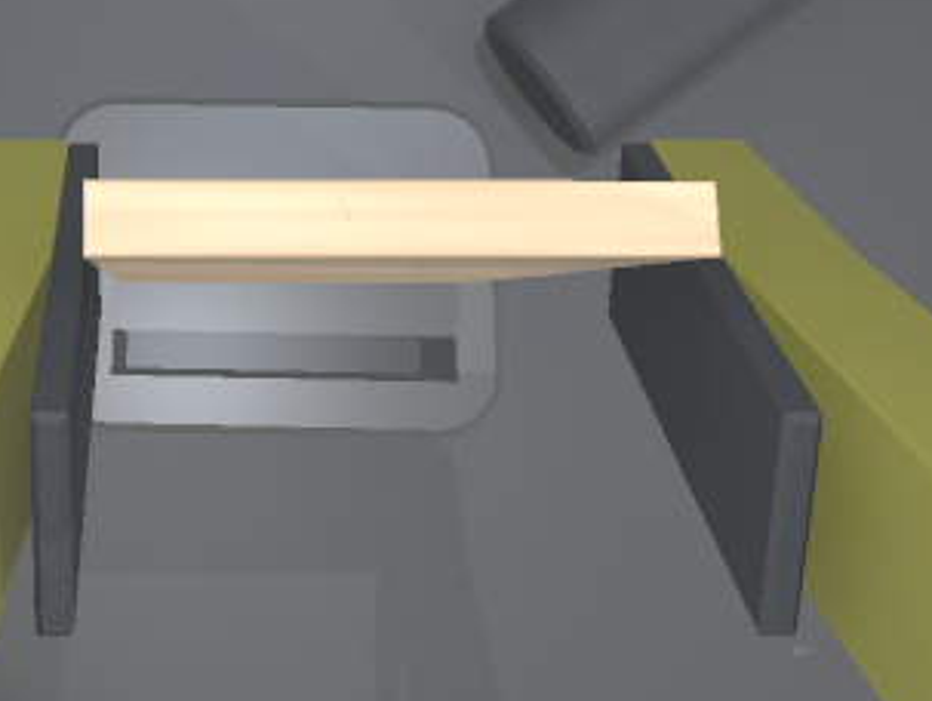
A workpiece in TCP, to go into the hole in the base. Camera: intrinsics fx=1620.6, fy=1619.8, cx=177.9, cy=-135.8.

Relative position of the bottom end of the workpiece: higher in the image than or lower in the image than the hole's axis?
Higher
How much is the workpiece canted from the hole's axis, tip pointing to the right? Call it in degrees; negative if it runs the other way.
-1.4
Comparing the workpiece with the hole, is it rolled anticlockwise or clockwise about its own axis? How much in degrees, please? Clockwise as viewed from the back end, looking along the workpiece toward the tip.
Anticlockwise, 1.1°
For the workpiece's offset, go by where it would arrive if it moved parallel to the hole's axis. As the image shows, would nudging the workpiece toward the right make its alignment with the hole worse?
Yes
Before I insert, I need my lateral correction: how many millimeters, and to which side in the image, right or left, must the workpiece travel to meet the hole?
1.4 mm, left
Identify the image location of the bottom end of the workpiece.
[296, 261]
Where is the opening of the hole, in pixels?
[284, 355]
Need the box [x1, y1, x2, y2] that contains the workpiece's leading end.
[122, 240, 472, 282]
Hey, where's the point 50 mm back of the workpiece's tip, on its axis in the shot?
[338, 244]
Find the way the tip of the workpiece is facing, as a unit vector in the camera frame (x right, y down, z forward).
[0.00, 0.27, 0.96]
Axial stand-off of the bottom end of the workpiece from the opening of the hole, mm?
Hard to tell when looking along the axis: roughly 0 to 16 mm. A side view would settle it.
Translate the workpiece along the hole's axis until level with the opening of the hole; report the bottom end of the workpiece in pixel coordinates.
[293, 263]
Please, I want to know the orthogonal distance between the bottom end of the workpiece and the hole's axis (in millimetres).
11.0 mm
